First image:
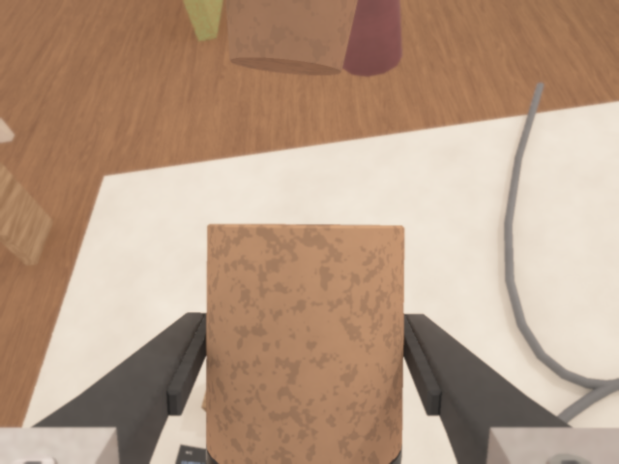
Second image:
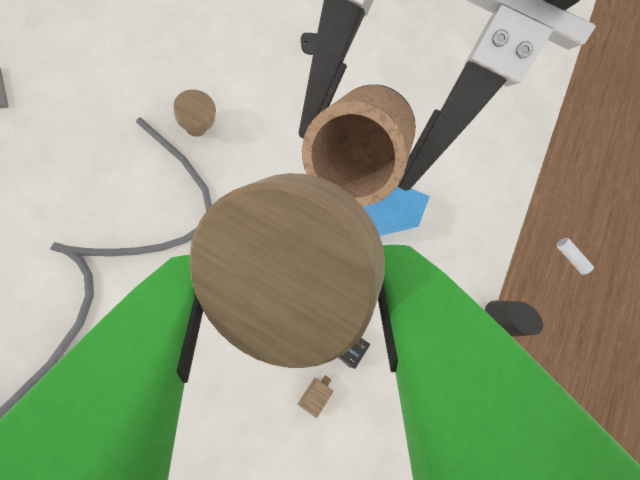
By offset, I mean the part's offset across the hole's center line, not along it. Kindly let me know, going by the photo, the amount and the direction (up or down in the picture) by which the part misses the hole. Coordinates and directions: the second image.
Down, 10.6 mm

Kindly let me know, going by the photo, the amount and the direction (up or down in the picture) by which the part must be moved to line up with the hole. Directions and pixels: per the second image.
Up, 10.6 mm

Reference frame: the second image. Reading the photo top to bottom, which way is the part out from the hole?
Toward the bottom

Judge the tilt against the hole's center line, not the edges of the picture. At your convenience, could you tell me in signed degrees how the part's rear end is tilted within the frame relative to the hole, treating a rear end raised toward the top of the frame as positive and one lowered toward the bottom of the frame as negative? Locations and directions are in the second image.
+10.7°

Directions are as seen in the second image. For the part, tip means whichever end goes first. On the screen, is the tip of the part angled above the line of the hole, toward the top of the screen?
No
